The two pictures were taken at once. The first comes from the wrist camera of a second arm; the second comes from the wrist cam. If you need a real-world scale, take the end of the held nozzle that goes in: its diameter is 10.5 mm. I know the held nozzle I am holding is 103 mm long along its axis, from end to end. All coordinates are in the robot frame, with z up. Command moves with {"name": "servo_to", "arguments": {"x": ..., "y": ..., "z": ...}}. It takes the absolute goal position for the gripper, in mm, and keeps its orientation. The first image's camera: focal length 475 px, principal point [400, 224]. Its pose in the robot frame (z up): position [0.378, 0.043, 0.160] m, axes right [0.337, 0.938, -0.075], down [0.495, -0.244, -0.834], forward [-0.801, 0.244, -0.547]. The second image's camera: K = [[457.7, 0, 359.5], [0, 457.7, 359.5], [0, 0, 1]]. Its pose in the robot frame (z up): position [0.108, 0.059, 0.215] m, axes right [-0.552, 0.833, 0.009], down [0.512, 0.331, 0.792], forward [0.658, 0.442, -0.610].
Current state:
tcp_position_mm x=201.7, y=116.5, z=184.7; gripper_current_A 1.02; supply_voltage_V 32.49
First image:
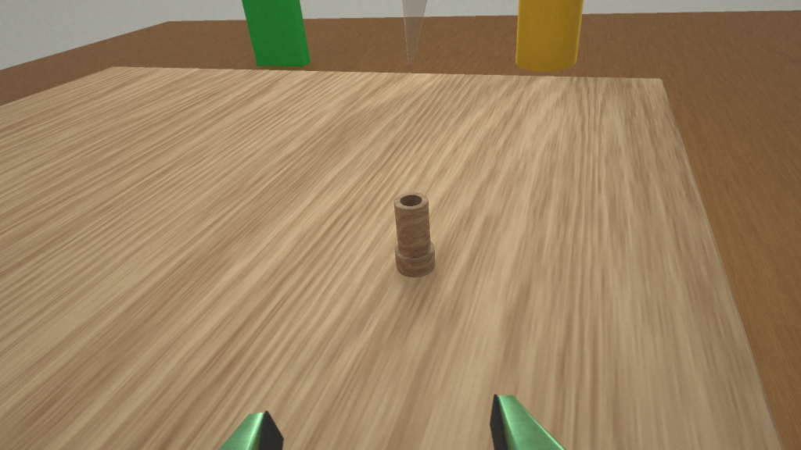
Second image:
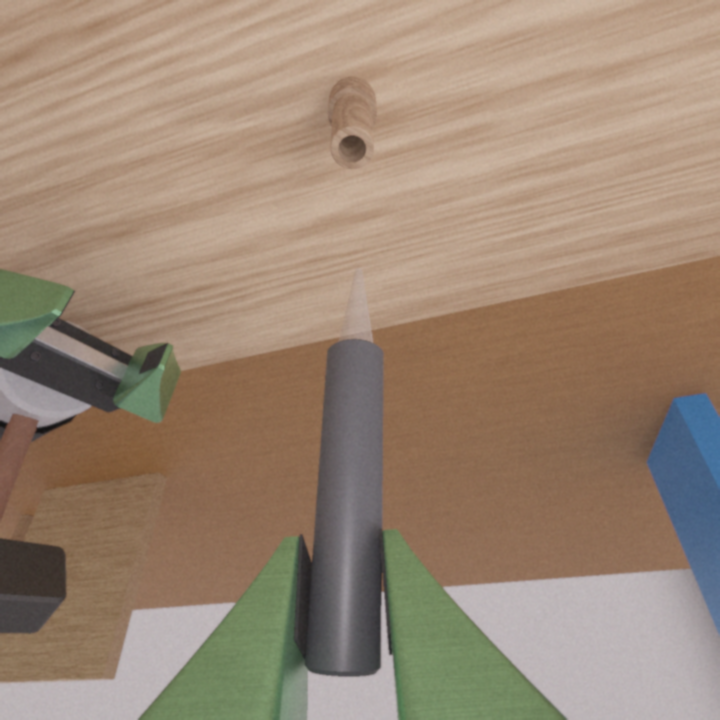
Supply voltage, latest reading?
32.49 V
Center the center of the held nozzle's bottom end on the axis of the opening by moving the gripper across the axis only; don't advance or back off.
{"name": "servo_to", "arguments": {"x": 200.0, "y": 112.9, "z": 184.7}}
